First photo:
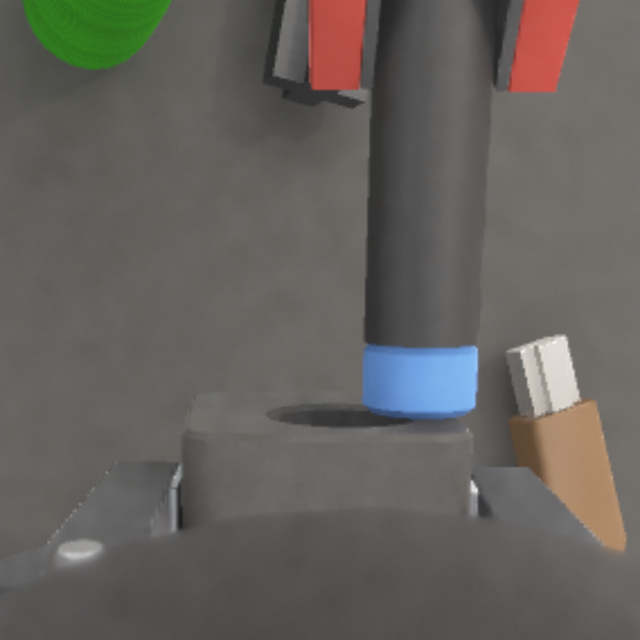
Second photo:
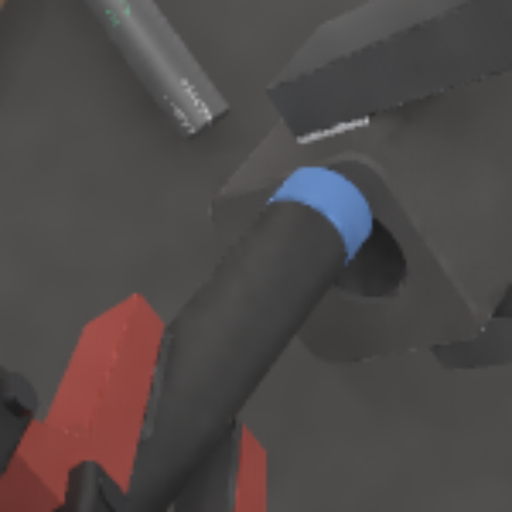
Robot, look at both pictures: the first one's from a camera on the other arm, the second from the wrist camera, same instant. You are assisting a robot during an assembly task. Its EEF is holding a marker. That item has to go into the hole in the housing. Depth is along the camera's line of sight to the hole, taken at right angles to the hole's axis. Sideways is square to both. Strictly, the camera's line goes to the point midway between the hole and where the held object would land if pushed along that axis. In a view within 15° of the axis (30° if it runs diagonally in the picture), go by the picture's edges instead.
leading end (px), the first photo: (418, 410)
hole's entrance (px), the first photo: (342, 414)
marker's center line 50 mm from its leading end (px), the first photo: (434, 17)
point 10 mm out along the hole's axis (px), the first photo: (343, 343)
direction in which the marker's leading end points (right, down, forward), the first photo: [-0.01, 0.96, 0.27]
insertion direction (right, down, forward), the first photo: [-0.01, 0.96, 0.27]
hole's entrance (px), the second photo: (347, 252)
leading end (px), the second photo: (330, 203)
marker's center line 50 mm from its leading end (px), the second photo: (163, 420)
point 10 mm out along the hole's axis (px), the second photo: (318, 291)
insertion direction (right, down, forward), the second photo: [0.46, -0.67, 0.57]
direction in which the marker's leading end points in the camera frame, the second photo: [0.46, -0.67, 0.57]
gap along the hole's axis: 1 mm
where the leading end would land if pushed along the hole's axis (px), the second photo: (334, 198)
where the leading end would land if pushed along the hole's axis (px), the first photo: (417, 420)
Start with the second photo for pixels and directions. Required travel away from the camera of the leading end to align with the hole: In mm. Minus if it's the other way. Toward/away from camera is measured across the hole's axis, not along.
9
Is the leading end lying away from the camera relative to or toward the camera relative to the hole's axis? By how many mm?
toward, 9 mm
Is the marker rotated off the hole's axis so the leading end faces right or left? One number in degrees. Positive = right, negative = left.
0
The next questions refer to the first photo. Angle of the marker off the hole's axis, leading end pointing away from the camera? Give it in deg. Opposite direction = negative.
0
